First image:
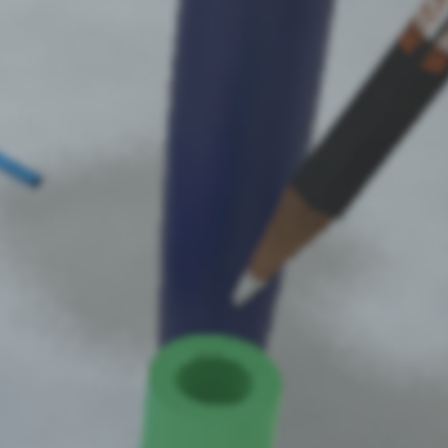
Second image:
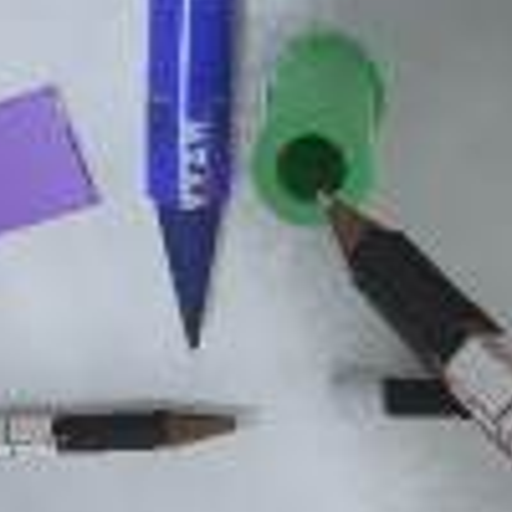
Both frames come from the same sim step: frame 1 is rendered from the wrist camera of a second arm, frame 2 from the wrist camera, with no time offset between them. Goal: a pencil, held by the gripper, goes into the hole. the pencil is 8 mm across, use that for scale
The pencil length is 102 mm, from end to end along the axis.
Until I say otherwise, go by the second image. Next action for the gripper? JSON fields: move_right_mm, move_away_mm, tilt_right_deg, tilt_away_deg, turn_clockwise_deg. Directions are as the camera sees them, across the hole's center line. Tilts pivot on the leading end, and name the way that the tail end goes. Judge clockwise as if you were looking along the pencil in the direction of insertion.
{"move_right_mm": -1.6, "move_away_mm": 0.4, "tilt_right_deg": -25, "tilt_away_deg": -5, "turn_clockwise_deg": 0}
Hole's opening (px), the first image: (214, 378)
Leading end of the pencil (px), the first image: (237, 301)
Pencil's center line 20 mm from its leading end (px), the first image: (336, 171)
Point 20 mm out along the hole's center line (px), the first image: (233, 240)
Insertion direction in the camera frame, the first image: [-0.03, 0.74, 0.67]
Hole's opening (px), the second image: (311, 169)
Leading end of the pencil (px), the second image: (320, 194)
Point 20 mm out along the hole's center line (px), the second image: (303, 218)
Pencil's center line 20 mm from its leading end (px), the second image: (391, 273)
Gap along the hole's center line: 11.0 mm
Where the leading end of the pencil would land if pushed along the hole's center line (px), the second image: (324, 169)
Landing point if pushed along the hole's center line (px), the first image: (226, 375)
